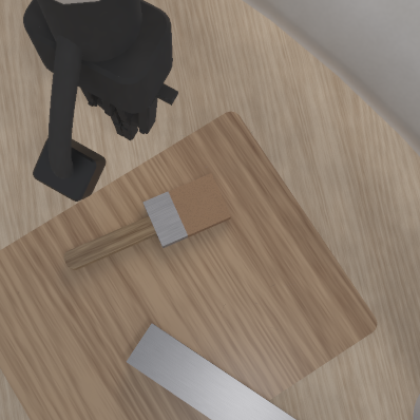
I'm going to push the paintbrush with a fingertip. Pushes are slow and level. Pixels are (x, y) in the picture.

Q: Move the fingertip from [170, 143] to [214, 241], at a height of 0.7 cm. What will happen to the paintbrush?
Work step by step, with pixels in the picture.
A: In the picture, it goes mostly down.
The center of mass is at [158, 223].
The push's line passes right of the center of mass.
Pushing down, right of the center of mass, turns it clockwise.
Answer: It slides, and turns clockwise by about 40° (seen from above).
